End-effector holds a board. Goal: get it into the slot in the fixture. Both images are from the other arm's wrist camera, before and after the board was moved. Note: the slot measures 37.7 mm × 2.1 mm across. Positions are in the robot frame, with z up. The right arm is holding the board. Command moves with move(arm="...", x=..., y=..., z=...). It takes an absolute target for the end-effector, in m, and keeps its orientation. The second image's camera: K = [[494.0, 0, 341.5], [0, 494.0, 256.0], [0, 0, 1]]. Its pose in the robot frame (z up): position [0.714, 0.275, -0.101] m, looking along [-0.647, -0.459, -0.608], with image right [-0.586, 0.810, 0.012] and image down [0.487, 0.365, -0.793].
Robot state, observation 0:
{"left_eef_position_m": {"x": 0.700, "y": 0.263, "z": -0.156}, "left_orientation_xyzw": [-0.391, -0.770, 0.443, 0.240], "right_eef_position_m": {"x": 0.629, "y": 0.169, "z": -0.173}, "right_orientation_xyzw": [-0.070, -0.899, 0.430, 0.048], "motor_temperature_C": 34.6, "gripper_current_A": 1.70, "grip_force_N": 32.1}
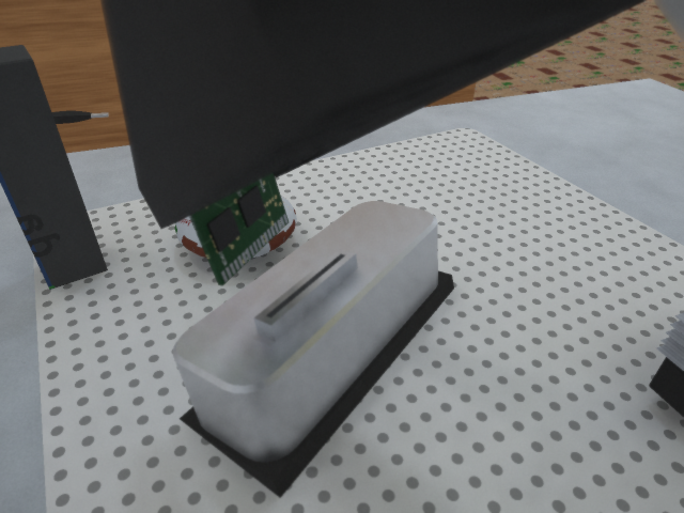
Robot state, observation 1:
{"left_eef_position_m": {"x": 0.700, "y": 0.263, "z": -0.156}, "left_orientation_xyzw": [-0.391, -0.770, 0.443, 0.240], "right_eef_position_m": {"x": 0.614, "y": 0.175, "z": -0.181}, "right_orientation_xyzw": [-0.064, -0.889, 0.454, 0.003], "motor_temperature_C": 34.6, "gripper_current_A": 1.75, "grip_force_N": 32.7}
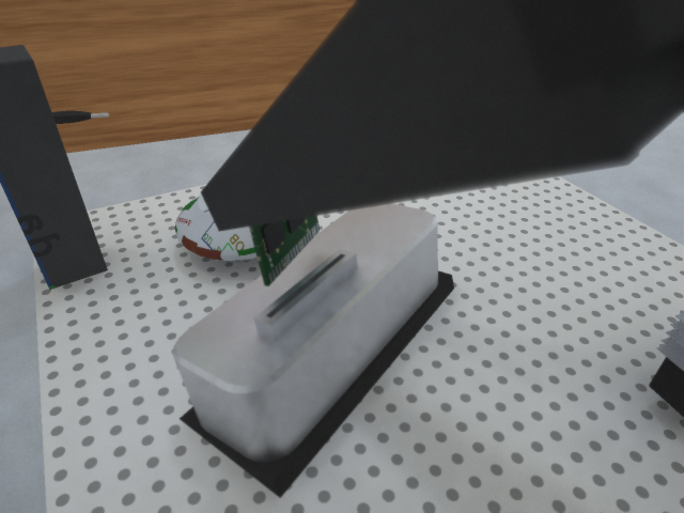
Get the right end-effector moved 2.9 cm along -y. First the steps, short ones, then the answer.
Now at {"x": 0.614, "y": 0.175, "z": -0.181}
Move by {"x": 0.000, "y": -0.029, "z": 0.000}
x: 0.614 + 0.000 = 0.614
y: 0.175 - 0.029 = 0.146
z: -0.181 + 0.000 = -0.181
=> move(arm="right", x=0.614, y=0.146, z=-0.181)
